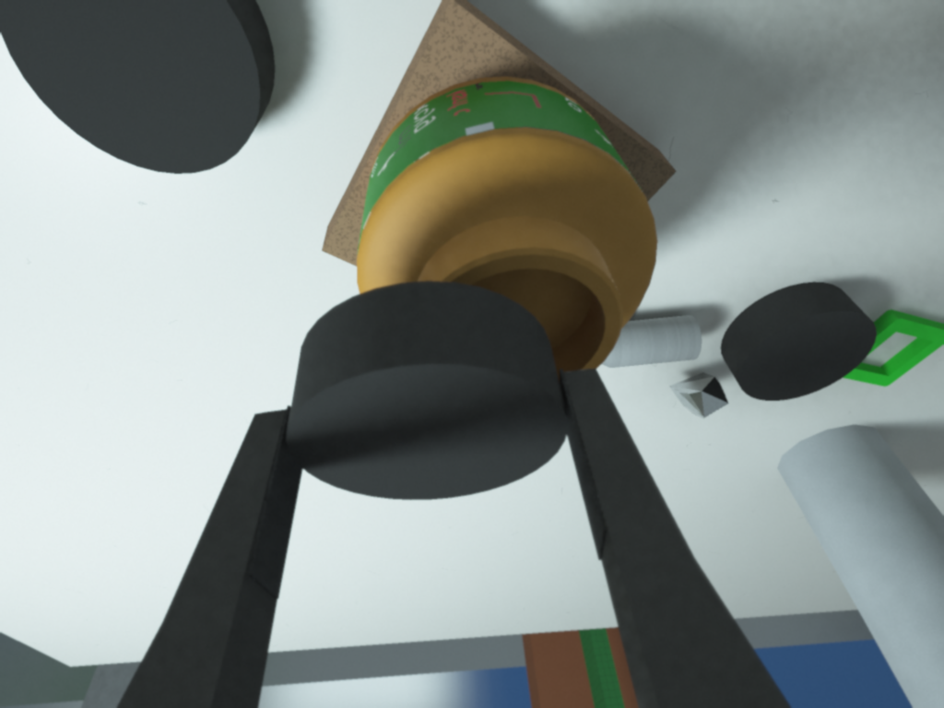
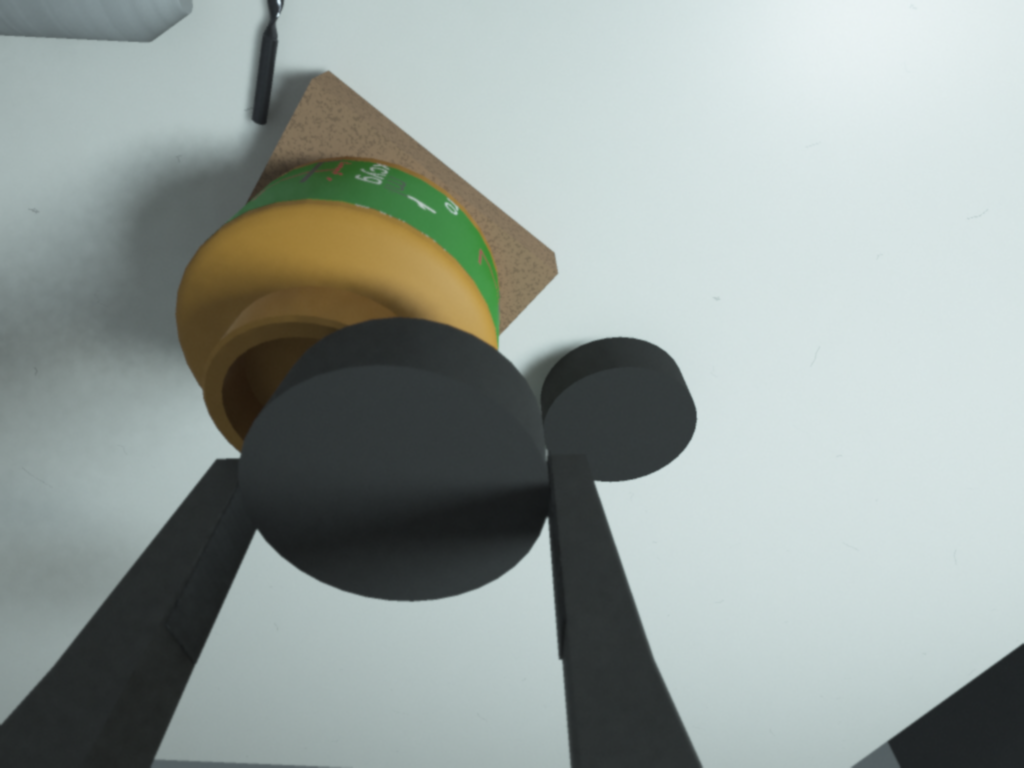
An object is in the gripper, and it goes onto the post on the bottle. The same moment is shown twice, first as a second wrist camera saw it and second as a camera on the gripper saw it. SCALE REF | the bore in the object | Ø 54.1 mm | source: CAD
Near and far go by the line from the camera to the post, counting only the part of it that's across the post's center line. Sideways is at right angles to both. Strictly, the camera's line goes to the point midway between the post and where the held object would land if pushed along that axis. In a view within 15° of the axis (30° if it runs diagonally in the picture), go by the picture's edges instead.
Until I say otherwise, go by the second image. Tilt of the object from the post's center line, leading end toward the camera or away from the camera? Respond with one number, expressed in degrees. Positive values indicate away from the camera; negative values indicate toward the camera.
6

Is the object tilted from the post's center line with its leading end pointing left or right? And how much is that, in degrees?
right, 2°

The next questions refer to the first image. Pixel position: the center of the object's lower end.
(428, 370)

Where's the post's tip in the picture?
(519, 339)

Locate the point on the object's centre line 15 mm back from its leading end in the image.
(430, 424)

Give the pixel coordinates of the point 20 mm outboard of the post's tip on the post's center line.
(532, 402)

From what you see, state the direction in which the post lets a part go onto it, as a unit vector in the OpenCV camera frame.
[-0.07, -0.71, 0.70]

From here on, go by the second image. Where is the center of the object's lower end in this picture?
(412, 437)

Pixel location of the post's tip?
(318, 415)

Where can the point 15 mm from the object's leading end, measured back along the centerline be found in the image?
(401, 481)

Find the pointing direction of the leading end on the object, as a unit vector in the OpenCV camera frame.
[-0.01, -0.50, 0.86]

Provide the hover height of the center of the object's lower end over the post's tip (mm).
7 mm

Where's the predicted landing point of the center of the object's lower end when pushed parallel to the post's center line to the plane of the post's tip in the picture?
(416, 417)

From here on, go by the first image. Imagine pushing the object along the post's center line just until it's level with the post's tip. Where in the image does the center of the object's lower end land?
(428, 349)

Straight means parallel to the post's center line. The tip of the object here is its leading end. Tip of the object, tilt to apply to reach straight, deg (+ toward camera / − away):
-7°
